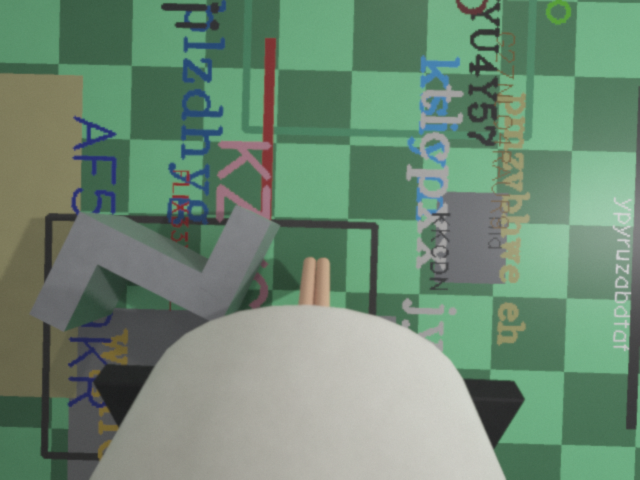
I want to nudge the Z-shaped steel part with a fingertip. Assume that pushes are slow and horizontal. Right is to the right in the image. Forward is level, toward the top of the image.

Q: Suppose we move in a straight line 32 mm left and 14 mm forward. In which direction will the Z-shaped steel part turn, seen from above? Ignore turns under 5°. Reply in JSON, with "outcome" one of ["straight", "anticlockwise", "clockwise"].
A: {"outcome": "anticlockwise"}

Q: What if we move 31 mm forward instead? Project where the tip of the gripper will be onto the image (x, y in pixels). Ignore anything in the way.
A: [316, 205]
